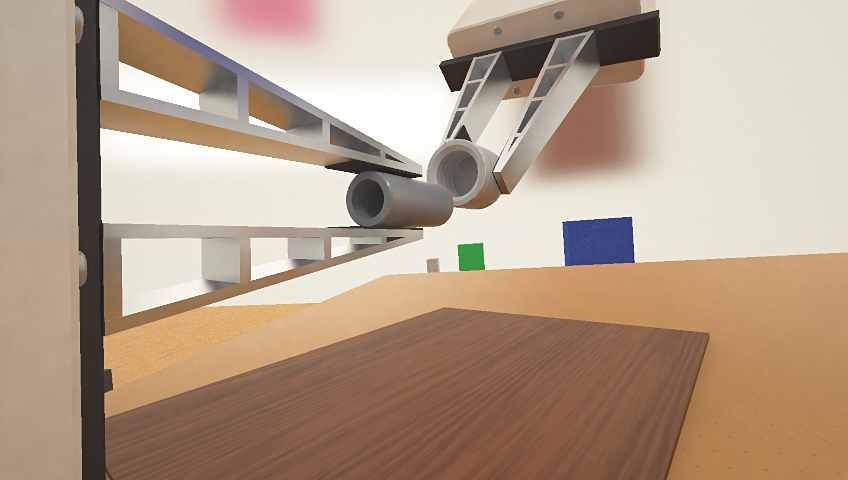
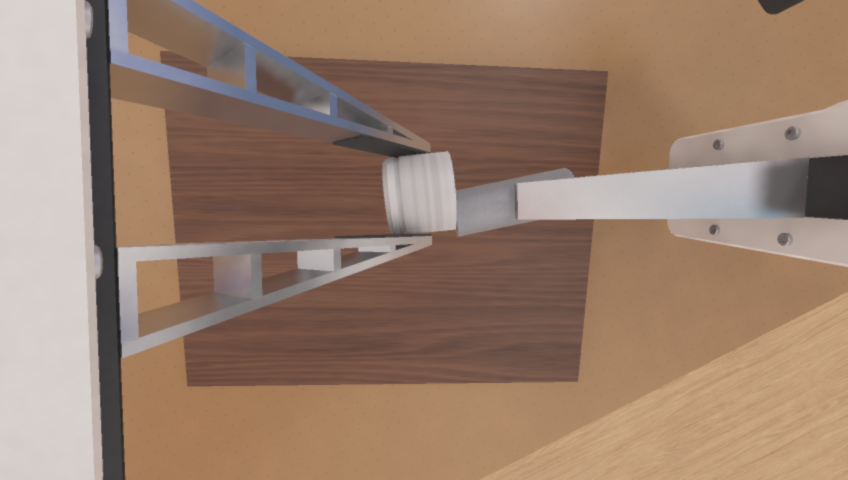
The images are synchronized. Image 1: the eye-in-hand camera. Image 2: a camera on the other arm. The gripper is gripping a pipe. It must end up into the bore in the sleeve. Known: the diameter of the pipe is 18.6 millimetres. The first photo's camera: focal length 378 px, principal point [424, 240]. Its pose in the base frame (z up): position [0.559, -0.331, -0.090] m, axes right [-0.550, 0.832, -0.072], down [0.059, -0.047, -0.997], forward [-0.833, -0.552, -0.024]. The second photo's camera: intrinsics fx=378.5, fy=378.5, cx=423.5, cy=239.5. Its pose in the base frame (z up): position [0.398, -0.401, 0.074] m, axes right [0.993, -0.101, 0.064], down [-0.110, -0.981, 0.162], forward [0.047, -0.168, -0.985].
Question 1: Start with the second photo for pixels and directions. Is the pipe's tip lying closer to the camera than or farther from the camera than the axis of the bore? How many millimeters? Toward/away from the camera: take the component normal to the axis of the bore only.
13.5 mm farther
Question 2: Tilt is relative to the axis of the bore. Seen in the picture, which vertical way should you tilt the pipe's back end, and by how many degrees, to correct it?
Down, 5.7°
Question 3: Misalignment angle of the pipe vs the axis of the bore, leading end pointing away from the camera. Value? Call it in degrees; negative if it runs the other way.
-0.9
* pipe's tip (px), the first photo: [434, 205]
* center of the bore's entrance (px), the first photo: [454, 173]
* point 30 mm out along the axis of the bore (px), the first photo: [413, 162]
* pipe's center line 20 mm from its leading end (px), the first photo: [411, 203]
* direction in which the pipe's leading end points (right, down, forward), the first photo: [0.47, -0.04, 0.88]
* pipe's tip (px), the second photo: [453, 214]
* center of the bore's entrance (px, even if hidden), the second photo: [451, 190]
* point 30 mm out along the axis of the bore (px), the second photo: [531, 182]
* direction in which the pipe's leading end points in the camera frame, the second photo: [-0.98, 0.20, -0.01]
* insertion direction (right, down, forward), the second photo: [-0.99, 0.10, -0.01]
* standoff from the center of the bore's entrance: 1.1 mm
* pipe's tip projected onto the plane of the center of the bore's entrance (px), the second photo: [450, 214]
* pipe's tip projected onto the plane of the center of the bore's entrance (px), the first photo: [435, 205]
